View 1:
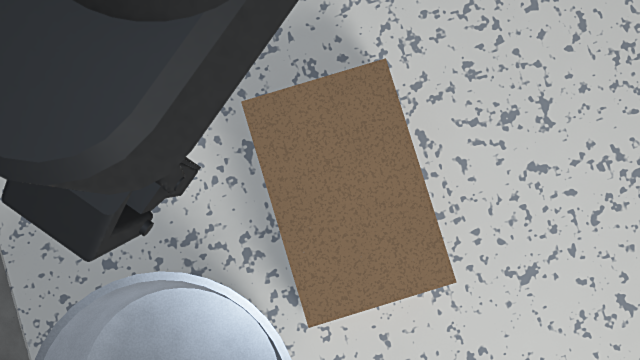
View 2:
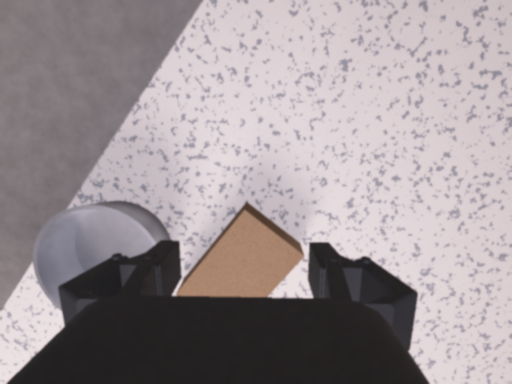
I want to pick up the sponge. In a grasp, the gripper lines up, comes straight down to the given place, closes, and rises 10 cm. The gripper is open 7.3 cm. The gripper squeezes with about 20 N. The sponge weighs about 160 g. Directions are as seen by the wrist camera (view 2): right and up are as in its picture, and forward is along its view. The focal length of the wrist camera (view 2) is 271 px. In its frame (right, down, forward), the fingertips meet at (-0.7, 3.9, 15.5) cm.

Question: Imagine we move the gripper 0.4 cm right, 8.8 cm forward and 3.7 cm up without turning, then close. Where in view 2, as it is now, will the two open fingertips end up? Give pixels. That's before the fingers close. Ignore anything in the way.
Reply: (212, 193) and (293, 194)

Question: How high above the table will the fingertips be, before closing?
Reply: 1.4 cm

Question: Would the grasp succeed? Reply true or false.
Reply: false
